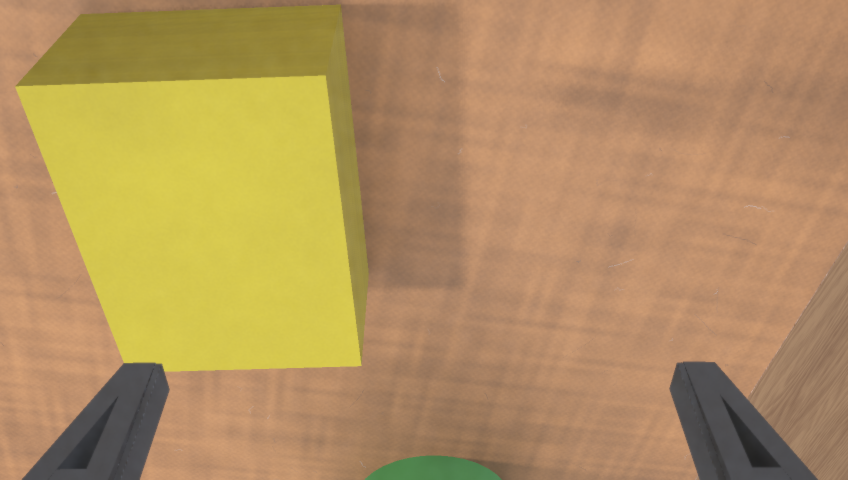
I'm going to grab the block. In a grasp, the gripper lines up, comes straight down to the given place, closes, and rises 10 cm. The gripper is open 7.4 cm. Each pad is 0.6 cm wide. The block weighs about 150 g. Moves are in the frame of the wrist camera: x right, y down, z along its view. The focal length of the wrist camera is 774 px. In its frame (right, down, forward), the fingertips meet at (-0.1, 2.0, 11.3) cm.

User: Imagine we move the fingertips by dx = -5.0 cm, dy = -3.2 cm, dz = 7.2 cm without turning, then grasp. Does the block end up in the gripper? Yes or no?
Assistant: Yes
